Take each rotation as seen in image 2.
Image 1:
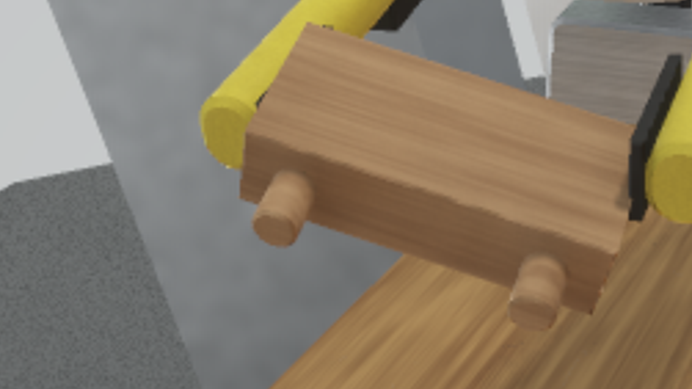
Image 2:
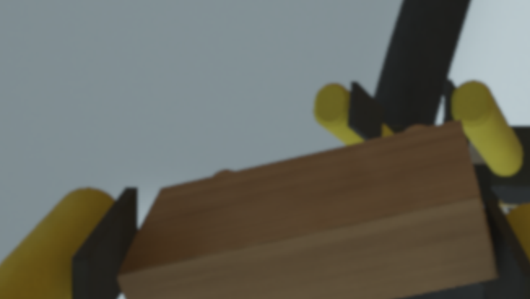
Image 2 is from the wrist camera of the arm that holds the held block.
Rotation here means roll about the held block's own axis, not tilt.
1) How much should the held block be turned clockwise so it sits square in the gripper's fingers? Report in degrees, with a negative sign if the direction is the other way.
17.5
